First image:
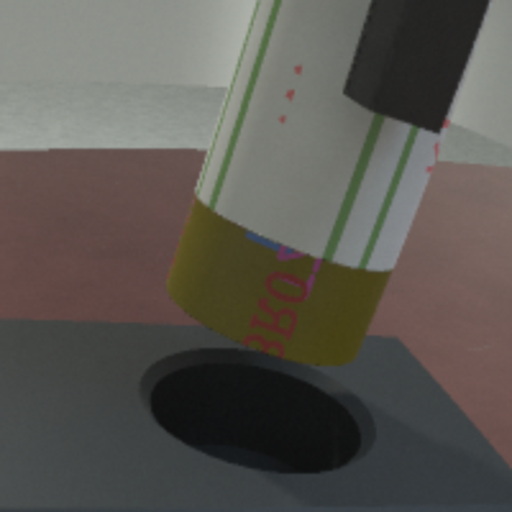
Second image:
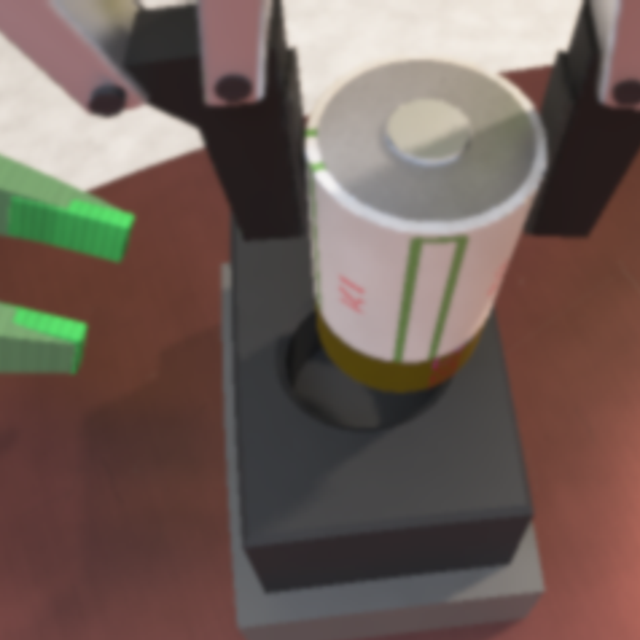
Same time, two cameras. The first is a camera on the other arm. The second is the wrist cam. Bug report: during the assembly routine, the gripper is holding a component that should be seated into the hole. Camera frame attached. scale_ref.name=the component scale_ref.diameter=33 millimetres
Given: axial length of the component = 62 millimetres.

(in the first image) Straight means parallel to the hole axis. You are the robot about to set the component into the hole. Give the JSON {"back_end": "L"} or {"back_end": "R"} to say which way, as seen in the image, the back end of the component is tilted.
{"back_end": "R"}
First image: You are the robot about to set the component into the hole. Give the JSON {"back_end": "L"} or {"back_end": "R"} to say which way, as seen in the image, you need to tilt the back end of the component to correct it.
{"back_end": "L"}
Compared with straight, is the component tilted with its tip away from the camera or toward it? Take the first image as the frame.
It's tilted with its tip toward the camera.
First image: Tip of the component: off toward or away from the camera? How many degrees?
Toward, 5°
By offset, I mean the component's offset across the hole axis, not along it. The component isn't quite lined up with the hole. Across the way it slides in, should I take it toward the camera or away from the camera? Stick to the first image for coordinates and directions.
toward
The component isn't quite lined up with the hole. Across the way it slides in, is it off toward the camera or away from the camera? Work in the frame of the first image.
away
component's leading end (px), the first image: [262, 317]
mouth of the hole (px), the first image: [259, 403]
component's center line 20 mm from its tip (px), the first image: [304, 202]
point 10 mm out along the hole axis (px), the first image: [271, 348]
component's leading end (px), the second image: [399, 318]
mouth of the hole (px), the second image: [365, 352]
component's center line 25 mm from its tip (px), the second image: [408, 258]
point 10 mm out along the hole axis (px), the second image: [365, 326]
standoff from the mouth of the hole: 12 mm
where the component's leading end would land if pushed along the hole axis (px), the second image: [398, 349]
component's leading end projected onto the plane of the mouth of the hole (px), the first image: [248, 382]
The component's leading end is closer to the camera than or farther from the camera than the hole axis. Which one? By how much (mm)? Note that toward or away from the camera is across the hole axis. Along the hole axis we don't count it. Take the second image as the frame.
1 mm farther
